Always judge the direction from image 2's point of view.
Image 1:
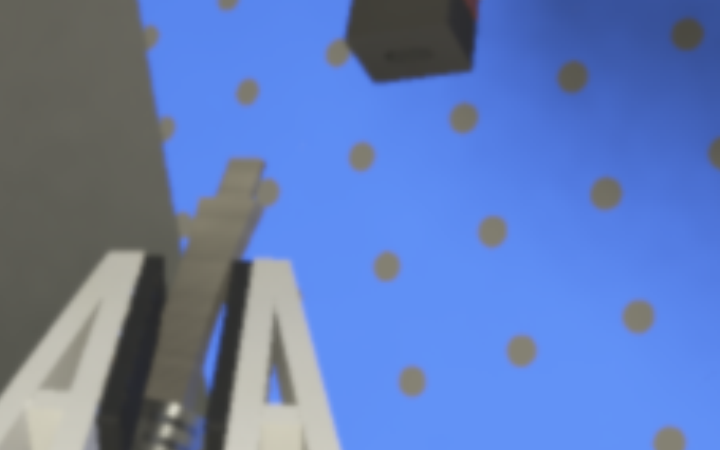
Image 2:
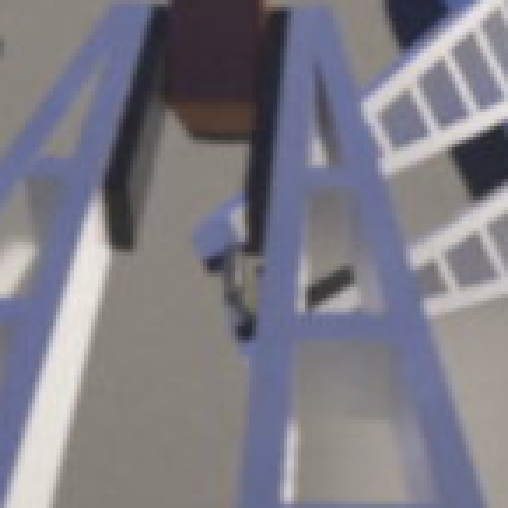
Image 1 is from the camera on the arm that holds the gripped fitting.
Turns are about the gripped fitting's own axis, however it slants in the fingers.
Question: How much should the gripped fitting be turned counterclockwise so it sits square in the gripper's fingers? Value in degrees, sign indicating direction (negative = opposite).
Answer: 25.7
